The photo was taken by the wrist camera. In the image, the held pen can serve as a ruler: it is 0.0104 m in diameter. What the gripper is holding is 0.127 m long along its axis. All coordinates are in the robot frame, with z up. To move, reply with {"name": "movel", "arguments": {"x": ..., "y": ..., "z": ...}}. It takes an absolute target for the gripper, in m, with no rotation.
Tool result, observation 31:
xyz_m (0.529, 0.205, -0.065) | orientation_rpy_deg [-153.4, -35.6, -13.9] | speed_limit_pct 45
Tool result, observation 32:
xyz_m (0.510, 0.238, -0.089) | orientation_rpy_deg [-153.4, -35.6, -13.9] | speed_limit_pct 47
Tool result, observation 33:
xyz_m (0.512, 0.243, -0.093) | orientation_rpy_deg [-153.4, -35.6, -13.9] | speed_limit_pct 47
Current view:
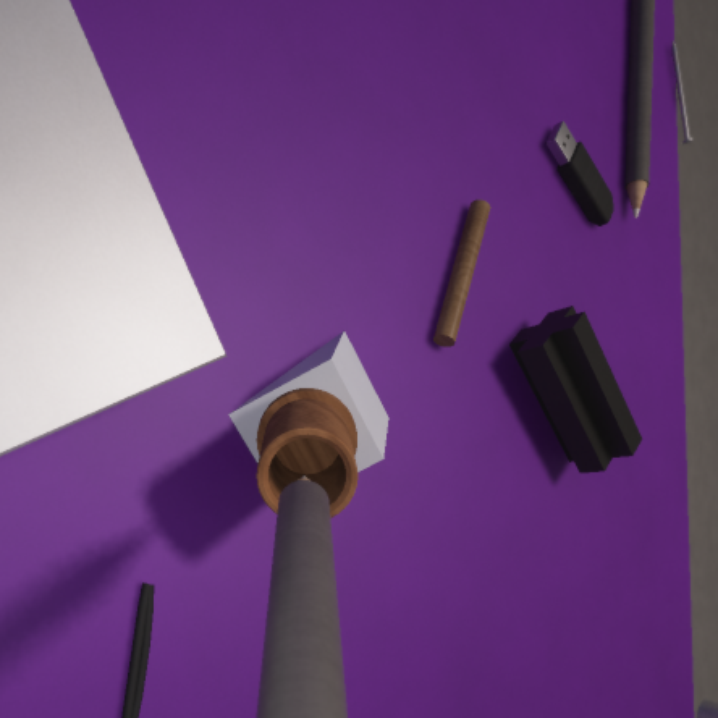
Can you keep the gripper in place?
{"name": "movel", "arguments": {"x": 0.512, "y": 0.243, "z": -0.093}}

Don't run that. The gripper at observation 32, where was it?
(0.510, 0.238, -0.089)
